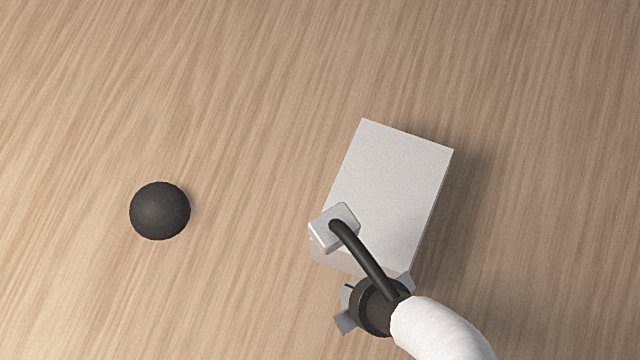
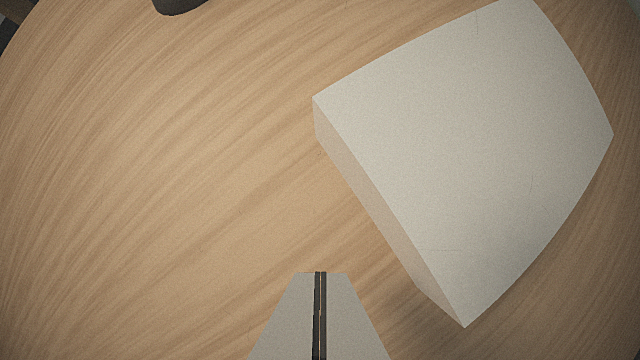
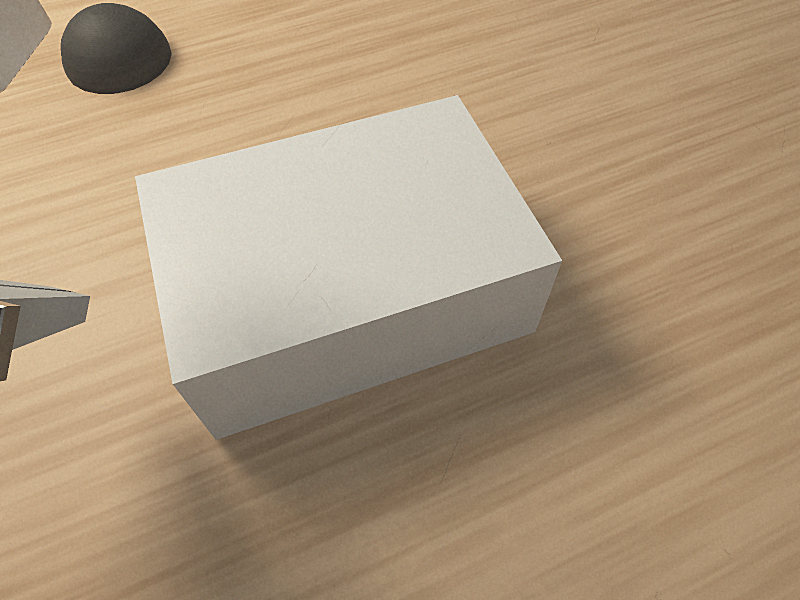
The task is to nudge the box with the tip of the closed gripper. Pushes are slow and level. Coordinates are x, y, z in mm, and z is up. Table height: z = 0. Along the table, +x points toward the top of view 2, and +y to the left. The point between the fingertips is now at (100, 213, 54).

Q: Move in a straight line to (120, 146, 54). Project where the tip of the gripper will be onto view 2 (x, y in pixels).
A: (486, 217)

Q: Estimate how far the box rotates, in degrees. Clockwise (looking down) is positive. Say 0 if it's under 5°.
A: -13

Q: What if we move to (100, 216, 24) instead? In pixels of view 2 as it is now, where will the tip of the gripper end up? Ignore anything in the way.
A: (315, 261)

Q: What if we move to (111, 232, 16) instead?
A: (283, 234)
